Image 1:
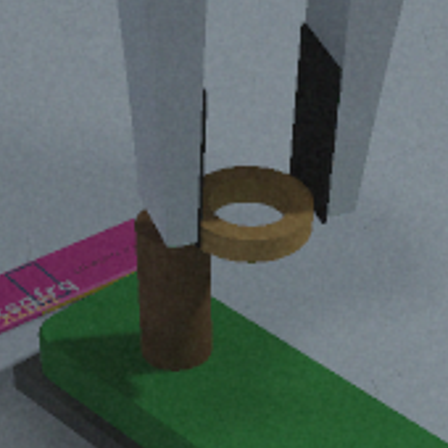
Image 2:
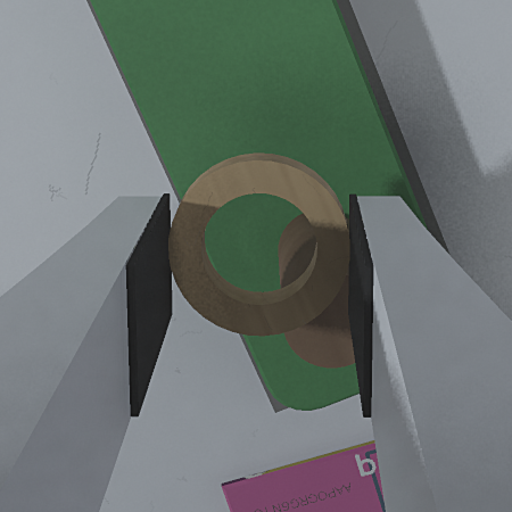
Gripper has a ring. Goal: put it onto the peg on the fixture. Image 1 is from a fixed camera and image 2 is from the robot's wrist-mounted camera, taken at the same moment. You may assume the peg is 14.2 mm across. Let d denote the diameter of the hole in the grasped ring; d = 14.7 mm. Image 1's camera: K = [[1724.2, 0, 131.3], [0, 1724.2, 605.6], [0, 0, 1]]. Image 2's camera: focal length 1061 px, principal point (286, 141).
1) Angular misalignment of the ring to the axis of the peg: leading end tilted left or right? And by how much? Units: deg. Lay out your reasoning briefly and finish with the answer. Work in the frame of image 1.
Leading end at (248, 225)
10 mm back along its center line: (251, 178)
If it were straight, that would be at (248, 177)
The difference has a component of 2.9 px right
At about 5.63 px/mm, that's 2.9 / 5.63 = 0.5 mm
Its tail end leans asin(0.5 / 10) = 3° that way, so its leading end points left
Answer: 3° left

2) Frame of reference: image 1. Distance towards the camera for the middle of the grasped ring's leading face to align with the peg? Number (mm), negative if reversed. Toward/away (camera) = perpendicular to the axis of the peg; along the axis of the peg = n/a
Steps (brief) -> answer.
Image 1: leading end at (248, 225), peg at (172, 221)
Image 2: leading end at (260, 238), peg at (333, 321)
Let g be the gap along the axis, d the offset away from image 1's camera, and s the offset to the right in image 1
s ≈ 14.1 mm
In image 1 it looks -1.3 mm out along the axis: 0.84 g + 0.54 d - 0.01 s = -1.3
In image 2 it looks -12.2 mm out along the axis: 0.4 g + 0.8 d - 0.45 s = -12.2
Solving: g = 4.9 mm, d = -9.8 mm
Answer: -9.8

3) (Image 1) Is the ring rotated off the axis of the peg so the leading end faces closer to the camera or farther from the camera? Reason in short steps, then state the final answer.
Leading end at (248, 225)
10 mm back along its center line: (251, 178)
If it were straight, that would be at (248, 177)
The difference has a component of 1.2 px closer to the camera
At about 3.01 px/mm, that's 1.2 / 3.01 = 0.4 mm
Its tail end leans asin(0.4 / 10) = 2° that way, so its leading end points farther from the camera
Answer: farther
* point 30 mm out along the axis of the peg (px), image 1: (166, 75)
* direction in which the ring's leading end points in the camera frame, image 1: [0.00, 0.68, 0.74]
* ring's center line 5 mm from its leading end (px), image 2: (259, 249)
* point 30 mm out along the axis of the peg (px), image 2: (352, 428)
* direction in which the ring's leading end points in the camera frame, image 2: [0.01, -0.18, 0.98]
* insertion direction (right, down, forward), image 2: [-0.03, -0.24, 0.97]
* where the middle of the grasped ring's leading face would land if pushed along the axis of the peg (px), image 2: (260, 226)
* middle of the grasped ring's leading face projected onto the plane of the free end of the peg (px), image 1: (248, 249)

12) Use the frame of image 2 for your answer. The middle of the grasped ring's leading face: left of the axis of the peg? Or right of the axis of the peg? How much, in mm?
8.6 mm left
